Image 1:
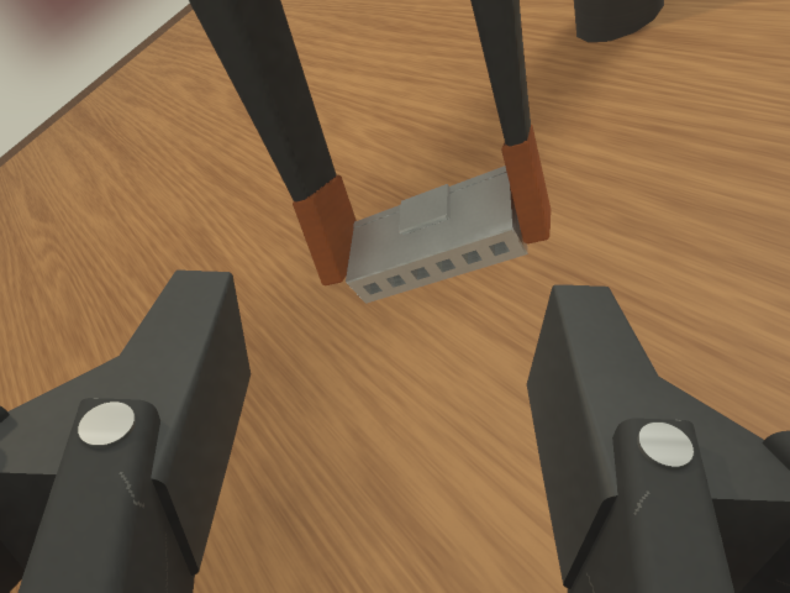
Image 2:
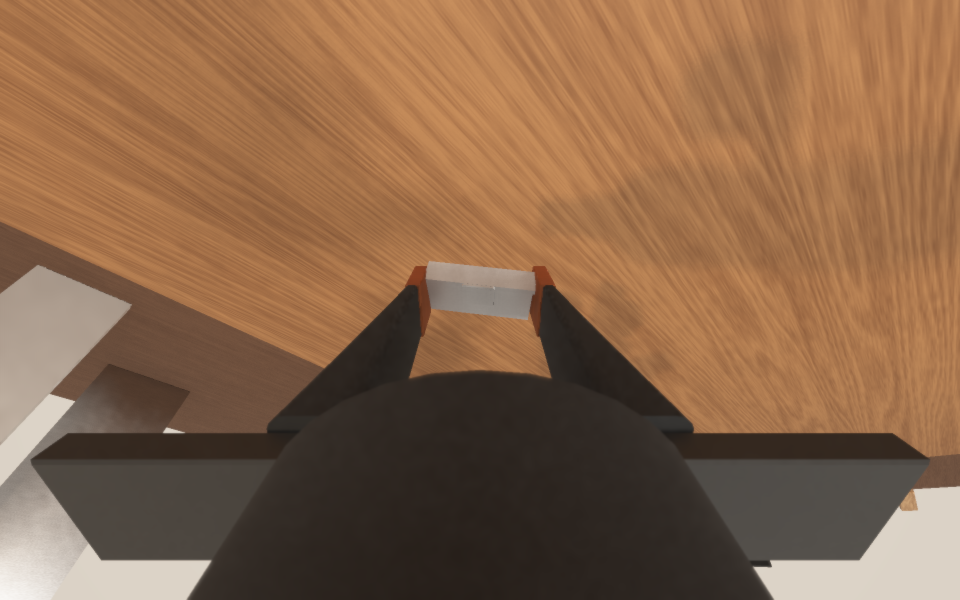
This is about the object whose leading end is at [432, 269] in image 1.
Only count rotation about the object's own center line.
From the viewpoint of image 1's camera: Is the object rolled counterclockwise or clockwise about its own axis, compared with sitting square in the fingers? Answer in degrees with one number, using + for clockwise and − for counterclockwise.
-8
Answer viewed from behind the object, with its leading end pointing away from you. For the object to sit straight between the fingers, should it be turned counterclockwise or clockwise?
counterclockwise
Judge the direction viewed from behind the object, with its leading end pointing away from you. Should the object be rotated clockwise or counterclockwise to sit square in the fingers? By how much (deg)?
8 degrees counterclockwise
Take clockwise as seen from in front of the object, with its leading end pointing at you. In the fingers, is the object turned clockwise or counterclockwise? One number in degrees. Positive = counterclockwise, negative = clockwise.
+8
